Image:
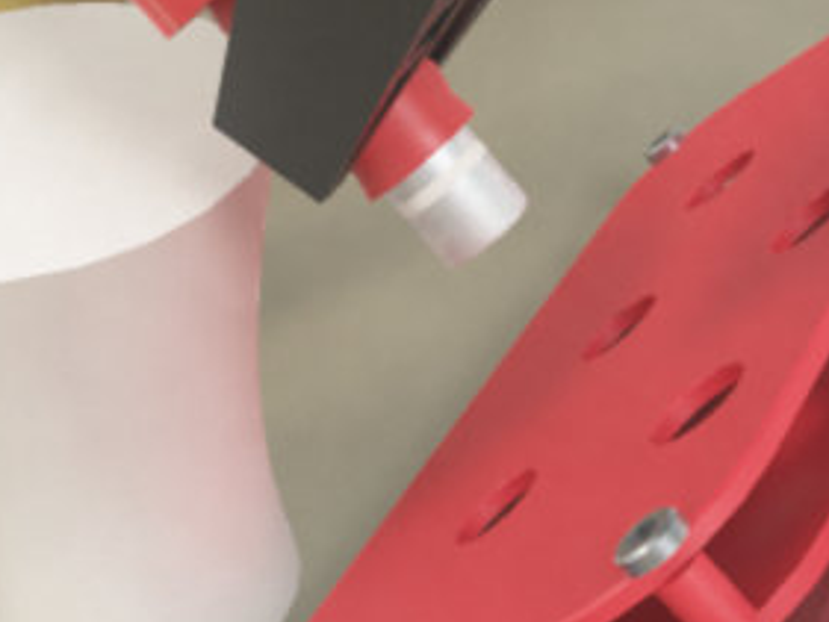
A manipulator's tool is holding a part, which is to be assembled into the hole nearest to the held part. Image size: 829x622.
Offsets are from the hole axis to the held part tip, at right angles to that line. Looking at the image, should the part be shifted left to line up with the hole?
No
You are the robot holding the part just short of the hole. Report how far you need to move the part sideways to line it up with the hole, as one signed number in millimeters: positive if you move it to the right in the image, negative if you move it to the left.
+3.7 mm
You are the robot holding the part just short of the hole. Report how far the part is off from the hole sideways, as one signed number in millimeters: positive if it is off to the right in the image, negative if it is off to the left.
-3.7 mm
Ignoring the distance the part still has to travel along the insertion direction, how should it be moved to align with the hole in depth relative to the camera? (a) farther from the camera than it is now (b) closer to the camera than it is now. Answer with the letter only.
b
